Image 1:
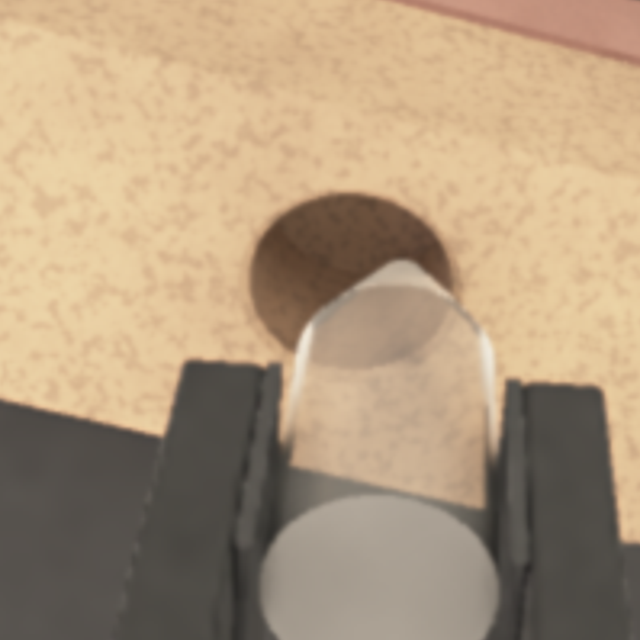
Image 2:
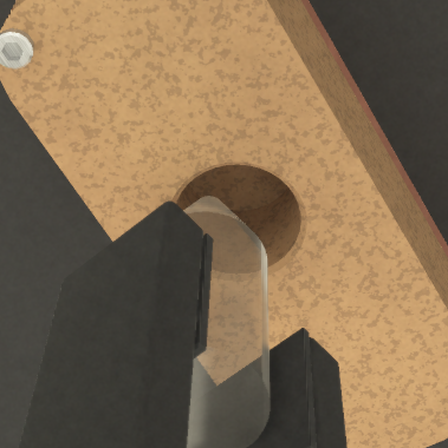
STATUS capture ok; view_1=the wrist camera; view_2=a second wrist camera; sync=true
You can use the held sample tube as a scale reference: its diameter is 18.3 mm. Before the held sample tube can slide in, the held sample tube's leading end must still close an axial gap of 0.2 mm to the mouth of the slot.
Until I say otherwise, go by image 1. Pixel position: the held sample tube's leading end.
(401, 280)

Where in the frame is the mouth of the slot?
(350, 288)

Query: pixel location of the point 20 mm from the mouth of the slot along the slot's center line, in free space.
(337, 400)

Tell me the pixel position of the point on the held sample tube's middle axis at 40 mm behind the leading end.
(383, 530)

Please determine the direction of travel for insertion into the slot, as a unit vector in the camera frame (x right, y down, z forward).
[0.00, -0.46, 0.89]

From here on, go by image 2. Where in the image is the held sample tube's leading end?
(209, 208)

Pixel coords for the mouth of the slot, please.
(237, 223)

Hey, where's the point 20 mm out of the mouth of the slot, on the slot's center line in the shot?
(234, 295)

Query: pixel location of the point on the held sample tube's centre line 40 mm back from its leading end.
(198, 367)

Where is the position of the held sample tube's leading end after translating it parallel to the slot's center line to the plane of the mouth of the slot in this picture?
(209, 207)

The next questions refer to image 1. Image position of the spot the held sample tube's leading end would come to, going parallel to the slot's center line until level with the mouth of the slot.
(402, 279)

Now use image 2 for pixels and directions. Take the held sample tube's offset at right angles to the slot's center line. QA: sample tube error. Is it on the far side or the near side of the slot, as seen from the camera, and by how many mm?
Near side, 2.6 mm

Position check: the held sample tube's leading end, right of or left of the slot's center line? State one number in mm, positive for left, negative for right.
+4.5

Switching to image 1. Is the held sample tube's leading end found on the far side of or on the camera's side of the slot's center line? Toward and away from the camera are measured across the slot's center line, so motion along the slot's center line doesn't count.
camera's side

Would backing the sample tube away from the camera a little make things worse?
No
